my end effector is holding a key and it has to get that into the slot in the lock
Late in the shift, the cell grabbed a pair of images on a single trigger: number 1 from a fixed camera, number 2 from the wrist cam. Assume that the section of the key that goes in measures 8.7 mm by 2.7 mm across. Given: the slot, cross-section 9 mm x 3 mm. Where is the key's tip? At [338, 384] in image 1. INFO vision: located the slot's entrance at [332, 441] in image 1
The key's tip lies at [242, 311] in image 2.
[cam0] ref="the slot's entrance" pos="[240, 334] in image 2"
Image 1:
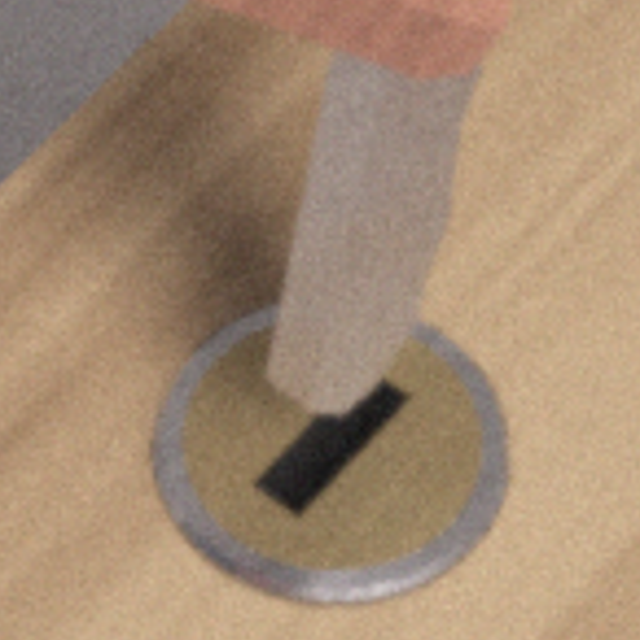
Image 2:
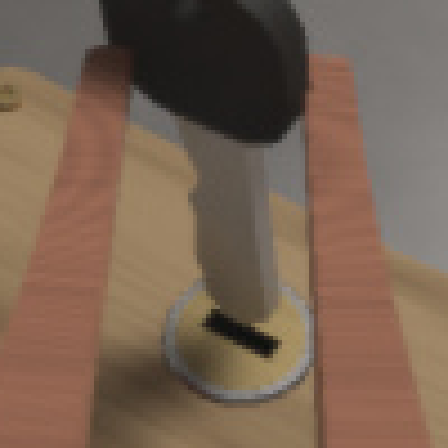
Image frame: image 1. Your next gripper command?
Swing the key's back end 4.7 deg to the left and 6.6 deg toward the viewer, pivoting on its leading end. Turn it 2.6 deg anticlockwise, as seen from its back end. Then guide it straight in.

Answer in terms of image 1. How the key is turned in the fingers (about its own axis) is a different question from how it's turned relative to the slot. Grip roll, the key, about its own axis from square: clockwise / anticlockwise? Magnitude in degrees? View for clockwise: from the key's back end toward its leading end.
31.7 deg clockwise
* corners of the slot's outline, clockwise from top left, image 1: [364, 365], [412, 397], [298, 518], [251, 485]
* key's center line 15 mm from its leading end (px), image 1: [385, 176]
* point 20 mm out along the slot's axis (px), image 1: [354, 206]
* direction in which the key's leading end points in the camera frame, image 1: [-0.08, 0.53, 0.84]
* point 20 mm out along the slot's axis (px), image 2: [247, 242]
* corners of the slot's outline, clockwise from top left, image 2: [213, 307], [281, 342], [268, 361], [199, 326]
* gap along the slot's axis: 5.3 mm
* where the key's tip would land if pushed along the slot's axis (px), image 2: [240, 334]
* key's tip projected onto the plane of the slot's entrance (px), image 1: [332, 441]
